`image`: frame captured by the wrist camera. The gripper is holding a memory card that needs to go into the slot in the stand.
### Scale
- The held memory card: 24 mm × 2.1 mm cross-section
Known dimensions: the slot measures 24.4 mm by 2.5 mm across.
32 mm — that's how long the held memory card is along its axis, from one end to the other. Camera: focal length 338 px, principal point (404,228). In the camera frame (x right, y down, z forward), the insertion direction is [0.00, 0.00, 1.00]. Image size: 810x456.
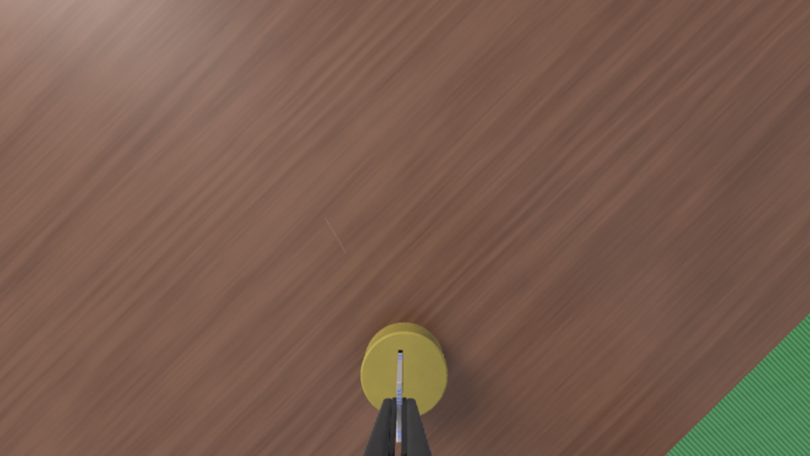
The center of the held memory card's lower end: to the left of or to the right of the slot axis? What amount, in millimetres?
0.0 mm

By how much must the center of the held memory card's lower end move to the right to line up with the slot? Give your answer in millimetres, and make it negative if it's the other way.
0.0

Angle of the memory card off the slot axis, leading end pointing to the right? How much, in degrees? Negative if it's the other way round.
0

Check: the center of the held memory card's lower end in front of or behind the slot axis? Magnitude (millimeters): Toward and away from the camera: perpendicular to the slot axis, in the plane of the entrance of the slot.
7.5 mm in front

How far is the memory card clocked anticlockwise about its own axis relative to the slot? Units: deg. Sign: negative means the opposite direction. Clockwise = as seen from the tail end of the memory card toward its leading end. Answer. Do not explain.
0
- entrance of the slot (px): (400,371)
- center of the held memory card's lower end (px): (400,376)
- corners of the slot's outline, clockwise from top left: (398,350), (402,350), (402,393), (398,393)
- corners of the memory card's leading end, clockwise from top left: (398,352), (402,352), (402,401), (398,401)
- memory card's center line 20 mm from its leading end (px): (399,397)
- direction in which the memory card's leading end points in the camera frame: [0.00, 0.00, 1.00]
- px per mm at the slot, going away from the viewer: 1.8
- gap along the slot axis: 23.8 mm
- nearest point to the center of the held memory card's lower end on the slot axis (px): (399,392)
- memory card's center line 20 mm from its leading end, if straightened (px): (399,397)
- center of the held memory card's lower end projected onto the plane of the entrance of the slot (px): (400,358)
